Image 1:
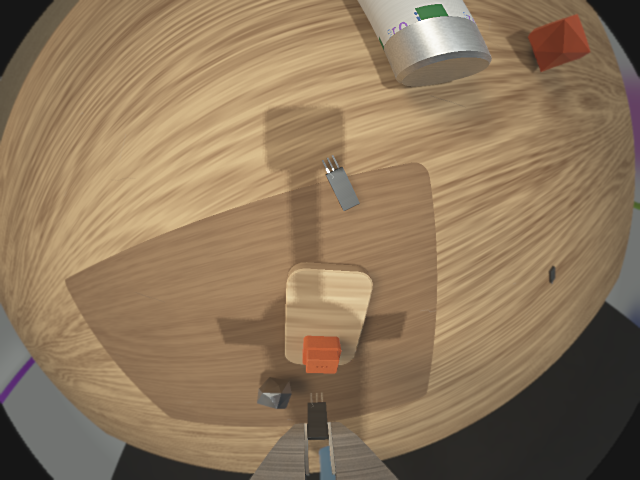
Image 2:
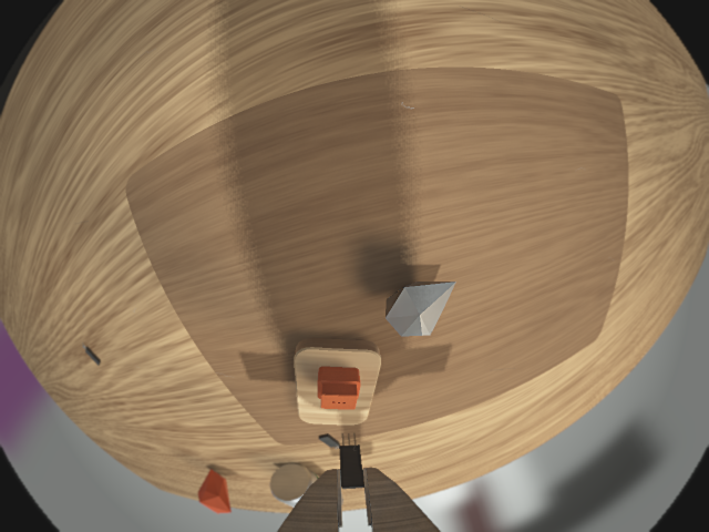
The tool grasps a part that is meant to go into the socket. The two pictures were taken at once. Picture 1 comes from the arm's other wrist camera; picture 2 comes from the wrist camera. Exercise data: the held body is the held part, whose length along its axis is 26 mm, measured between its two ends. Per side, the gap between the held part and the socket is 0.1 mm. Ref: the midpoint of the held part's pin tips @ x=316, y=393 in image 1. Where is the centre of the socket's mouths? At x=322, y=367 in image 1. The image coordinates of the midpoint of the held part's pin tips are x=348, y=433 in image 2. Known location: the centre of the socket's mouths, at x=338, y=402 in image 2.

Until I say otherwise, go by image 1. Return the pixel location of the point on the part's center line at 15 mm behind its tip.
x=317, y=418

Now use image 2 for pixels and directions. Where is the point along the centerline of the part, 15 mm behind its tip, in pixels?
x=350, y=463

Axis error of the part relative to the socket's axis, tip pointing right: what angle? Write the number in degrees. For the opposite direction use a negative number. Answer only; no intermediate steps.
-1

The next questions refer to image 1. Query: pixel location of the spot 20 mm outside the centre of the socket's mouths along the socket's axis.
x=324, y=397

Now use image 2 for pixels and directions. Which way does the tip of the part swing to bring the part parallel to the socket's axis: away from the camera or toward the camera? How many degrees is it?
3° away

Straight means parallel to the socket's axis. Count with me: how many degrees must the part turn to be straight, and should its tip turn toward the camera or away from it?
3 degrees, away from the camera.

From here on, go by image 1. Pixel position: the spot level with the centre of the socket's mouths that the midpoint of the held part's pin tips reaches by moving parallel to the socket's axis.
x=315, y=367

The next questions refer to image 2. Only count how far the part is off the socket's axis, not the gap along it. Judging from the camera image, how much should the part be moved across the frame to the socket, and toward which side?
3.8 mm toward the left

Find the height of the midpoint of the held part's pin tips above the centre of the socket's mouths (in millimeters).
17.7

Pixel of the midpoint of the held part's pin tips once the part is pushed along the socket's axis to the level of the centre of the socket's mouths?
x=346, y=403

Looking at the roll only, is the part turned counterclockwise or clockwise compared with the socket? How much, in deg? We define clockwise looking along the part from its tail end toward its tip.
Can't tell exactly from this view: probably between 15° clockwise and 22° counterclockwise. I'd look again from closer, or from another side.

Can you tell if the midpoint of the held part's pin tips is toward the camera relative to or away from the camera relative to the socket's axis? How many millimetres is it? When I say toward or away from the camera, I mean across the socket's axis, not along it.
0.3 mm away

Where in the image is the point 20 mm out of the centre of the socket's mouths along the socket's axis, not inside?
x=339, y=437
